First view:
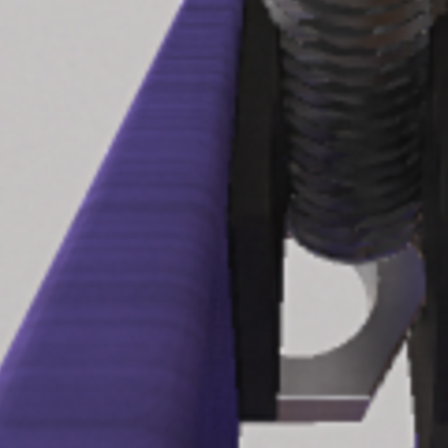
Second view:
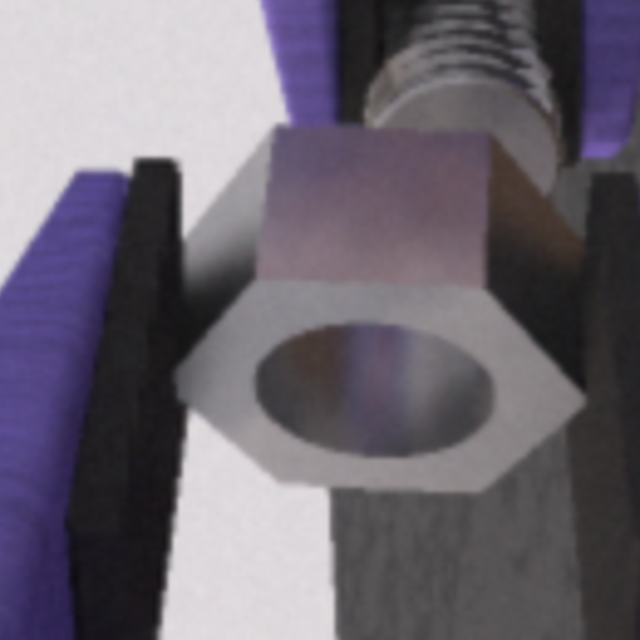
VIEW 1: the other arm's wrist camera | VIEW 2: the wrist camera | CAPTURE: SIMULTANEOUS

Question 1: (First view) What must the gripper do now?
Tilt the gripped nut's rear end 3° right and 17° towards the camera, pivoting on its leading end. Move the gripped nut 4.4 mm right and 1.0 mm away from the camera. Then push it straight on.
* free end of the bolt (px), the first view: [354, 202]
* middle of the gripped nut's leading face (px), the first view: [298, 277]
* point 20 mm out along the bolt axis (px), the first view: [353, 336]
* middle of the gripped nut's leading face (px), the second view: [387, 238]
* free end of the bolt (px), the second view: [464, 162]
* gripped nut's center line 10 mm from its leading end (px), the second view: [375, 390]
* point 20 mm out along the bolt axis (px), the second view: [471, 379]
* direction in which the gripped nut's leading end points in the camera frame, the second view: [0.06, -0.81, 0.59]
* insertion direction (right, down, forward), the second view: [0.01, -0.60, 0.80]
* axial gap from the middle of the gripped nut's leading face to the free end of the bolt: 9.0 mm
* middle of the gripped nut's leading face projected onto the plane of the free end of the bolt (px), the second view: [389, 149]
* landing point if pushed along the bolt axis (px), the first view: [296, 214]
